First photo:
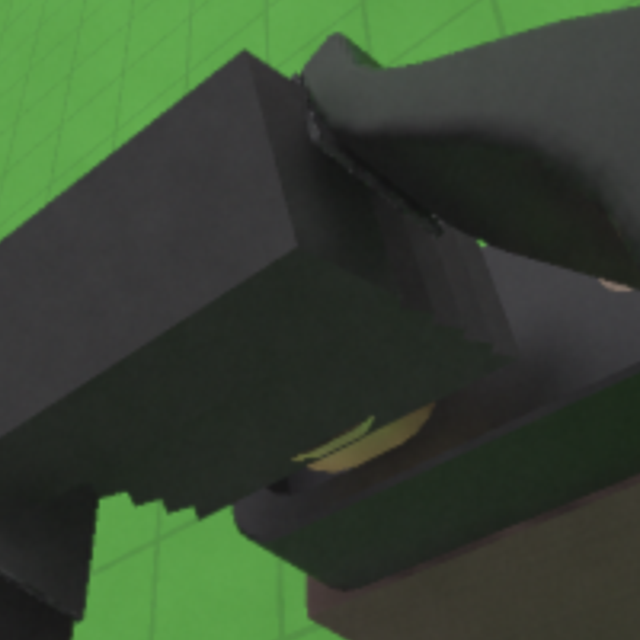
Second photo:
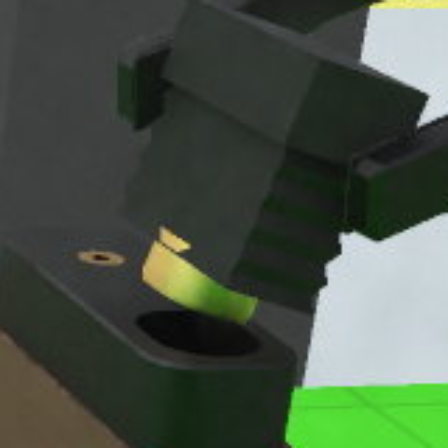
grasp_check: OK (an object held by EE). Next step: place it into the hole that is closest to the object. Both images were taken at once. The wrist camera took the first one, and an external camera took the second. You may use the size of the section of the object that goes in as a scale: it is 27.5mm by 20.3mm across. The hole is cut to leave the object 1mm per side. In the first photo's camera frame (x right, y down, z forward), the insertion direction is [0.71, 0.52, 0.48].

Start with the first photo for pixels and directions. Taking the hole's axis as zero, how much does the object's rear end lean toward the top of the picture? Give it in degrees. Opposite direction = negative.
-10
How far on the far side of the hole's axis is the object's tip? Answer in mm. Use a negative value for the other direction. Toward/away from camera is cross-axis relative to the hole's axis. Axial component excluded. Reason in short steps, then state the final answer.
The first photo: tip at (361, 393), hole at (324, 418)
The second photo: tip at (193, 299), hole at (198, 333)
Let g be the gap along the axis, d the offset away from the first photo's camera, and s the offset downward in the first photo
s ≈ -6.2 mm
In the first photo it looks -2.3 mm out along the axis: 0.78 g + 0.63 d + 0.01 s = -2.3
In the second photo it looks 6.7 mm out along the axis: 0.95 g - 0.27 d - 0.13 s = 6.7
Solving: g = 3.8 mm, d = -8.3 mm
So: -8.3
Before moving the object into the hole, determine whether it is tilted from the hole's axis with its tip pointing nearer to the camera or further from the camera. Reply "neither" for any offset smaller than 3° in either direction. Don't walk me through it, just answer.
further
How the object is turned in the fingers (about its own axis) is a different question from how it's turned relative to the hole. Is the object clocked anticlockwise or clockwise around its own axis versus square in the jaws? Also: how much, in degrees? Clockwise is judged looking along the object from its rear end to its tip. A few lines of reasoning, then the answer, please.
Across its tip, its midline runs from (345, 336) to (379, 454)
Square in the fingers, that would run from (329, 348) to (396, 441)
So it's rolled about 19° clockwise
So: clockwise, 19°
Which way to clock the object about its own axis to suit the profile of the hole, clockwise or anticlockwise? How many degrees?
clockwise, 1°
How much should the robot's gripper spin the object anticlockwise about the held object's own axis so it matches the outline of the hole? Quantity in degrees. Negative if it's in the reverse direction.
-1
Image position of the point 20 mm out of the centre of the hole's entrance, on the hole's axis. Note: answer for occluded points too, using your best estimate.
(234, 354)
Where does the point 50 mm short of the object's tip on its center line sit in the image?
(107, 294)
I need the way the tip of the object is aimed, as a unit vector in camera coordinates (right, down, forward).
[0.68, 0.30, 0.67]
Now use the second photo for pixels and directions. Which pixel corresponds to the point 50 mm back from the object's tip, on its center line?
(294, 67)
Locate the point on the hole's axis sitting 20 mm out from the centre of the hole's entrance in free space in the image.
(213, 237)
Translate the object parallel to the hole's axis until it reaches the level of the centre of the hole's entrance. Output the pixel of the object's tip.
(190, 317)
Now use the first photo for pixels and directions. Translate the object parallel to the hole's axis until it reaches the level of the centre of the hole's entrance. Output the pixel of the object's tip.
(378, 405)
